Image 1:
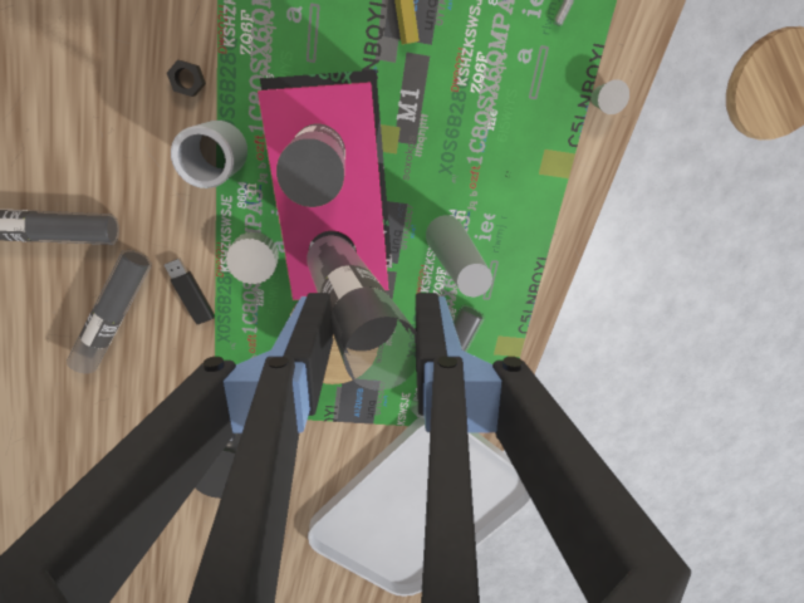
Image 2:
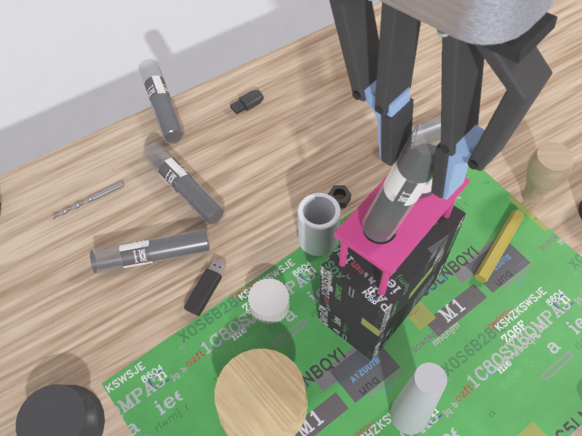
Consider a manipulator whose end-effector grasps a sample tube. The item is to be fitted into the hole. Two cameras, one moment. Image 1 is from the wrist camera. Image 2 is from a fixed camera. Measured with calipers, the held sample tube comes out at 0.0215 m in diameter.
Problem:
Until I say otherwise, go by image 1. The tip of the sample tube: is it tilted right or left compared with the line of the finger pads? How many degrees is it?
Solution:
15.4 deg left
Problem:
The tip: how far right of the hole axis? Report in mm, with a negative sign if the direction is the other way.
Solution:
-0.7
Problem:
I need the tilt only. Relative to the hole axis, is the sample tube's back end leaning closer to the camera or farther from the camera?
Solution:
Closer
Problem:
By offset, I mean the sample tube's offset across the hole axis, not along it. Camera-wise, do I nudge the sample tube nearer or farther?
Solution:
nearer
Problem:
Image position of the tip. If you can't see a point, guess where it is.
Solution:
(330, 258)
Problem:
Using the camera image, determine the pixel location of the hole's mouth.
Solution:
(332, 253)
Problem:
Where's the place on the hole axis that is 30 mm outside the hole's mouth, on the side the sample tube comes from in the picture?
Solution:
(330, 277)
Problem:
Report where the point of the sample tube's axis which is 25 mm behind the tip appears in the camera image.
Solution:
(339, 273)
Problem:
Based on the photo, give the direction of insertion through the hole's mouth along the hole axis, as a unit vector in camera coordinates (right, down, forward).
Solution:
[-0.10, -0.40, 0.91]
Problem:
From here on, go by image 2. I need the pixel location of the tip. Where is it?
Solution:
(378, 227)
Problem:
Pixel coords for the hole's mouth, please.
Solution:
(379, 229)
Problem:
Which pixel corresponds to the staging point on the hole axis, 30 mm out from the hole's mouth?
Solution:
(384, 205)
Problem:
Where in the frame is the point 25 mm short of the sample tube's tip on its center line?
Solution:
(389, 209)
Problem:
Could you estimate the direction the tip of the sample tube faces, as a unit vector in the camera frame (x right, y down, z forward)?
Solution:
[-0.14, 0.44, 0.89]
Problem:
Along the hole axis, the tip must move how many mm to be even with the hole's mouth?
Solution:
3.2 mm
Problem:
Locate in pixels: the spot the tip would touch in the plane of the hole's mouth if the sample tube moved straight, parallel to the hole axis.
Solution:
(377, 229)
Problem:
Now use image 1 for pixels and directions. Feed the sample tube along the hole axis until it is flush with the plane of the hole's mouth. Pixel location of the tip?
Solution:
(330, 256)
